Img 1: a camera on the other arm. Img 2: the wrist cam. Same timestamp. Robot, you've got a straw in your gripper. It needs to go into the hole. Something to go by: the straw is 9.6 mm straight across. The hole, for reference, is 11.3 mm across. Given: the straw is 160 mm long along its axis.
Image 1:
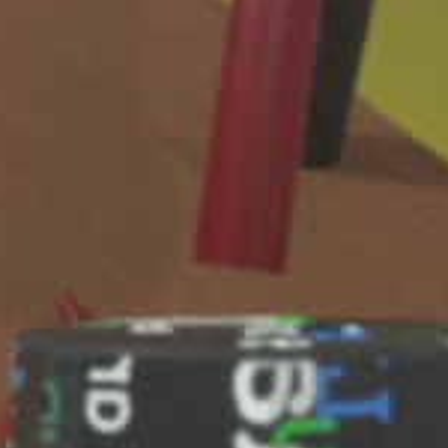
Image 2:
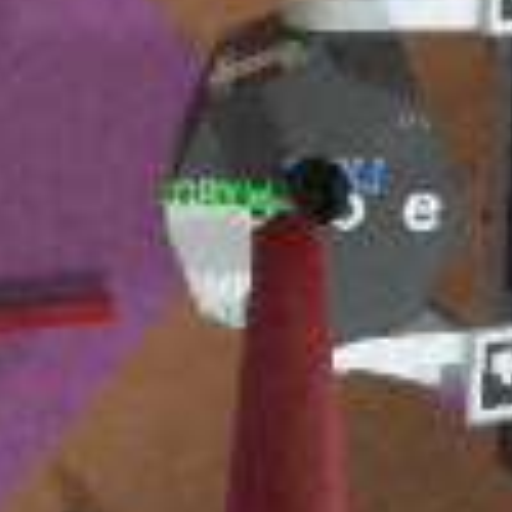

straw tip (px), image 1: (238, 268)
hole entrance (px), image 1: (302, 329)
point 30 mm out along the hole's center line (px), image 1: (300, 25)
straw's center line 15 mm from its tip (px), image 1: (258, 124)
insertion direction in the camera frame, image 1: [0.00, 0.98, -0.20]
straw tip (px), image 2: (286, 242)
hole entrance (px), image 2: (314, 192)
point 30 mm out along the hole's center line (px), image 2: (319, 254)
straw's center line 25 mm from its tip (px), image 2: (286, 275)
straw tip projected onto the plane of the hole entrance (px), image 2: (286, 231)
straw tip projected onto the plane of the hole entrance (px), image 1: (237, 326)

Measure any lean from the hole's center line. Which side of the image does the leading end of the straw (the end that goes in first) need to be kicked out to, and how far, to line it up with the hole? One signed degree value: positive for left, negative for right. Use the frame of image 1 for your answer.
-8°

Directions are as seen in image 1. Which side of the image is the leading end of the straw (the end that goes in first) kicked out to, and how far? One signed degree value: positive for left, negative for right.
8°

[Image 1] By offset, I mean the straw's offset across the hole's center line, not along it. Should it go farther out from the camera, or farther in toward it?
Farther in toward the camera, 4 mm.

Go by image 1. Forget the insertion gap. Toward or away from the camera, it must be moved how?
Toward the camera
